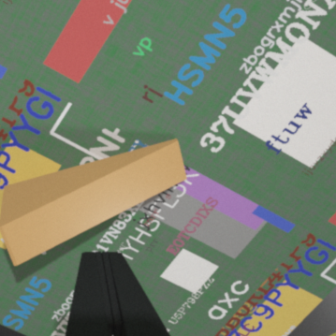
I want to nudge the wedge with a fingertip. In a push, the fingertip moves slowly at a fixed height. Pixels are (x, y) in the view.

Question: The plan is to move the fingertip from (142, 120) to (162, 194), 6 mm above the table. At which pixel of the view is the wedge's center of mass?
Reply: (71, 200)

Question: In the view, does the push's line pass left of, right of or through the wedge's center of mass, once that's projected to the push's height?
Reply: Right of it

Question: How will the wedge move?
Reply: It slides, and turns clockwise by about 30° (seen from above).
